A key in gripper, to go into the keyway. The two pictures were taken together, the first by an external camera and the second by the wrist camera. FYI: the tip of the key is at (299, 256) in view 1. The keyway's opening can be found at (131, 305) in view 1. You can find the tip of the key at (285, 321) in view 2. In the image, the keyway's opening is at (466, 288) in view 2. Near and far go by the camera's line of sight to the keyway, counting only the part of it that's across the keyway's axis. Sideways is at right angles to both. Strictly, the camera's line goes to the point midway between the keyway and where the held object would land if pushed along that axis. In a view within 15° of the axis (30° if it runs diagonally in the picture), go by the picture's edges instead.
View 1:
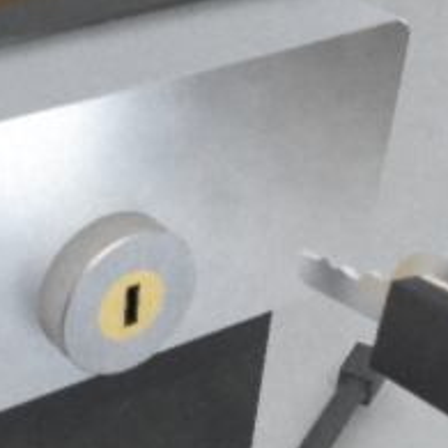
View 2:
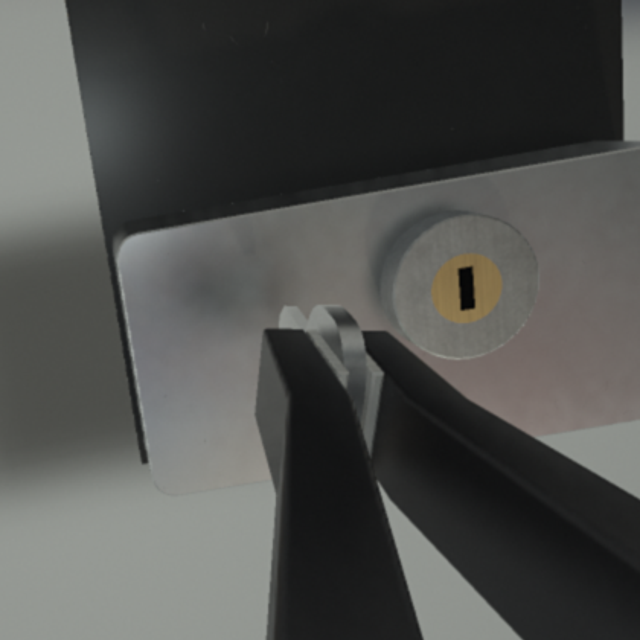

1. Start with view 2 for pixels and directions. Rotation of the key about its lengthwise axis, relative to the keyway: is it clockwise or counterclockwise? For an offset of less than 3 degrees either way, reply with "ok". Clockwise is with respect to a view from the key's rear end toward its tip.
clockwise
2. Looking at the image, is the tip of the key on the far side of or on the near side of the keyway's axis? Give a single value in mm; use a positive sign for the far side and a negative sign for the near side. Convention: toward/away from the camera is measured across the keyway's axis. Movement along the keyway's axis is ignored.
-28.9
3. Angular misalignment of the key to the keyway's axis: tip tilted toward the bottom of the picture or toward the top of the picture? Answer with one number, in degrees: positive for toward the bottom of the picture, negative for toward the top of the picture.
-5.4
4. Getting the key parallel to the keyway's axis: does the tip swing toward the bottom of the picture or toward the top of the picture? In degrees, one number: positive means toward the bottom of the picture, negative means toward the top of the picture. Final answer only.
5.4
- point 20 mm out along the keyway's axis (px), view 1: (200, 363)
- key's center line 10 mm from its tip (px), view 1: (338, 275)
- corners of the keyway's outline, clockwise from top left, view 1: (125, 287), (139, 282), (137, 323), (123, 328)
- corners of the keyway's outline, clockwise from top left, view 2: (457, 268), (472, 265), (475, 308), (460, 311)
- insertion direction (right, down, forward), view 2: [-0.01, -0.25, 0.97]
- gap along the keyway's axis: 2.4 mm
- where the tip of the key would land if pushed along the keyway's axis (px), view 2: (282, 318)
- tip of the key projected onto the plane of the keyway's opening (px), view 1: (291, 250)
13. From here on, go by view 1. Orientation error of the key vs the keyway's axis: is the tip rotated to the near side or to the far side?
far side
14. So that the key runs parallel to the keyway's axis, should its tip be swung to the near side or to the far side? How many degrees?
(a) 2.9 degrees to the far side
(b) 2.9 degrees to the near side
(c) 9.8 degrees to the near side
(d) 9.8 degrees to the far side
b
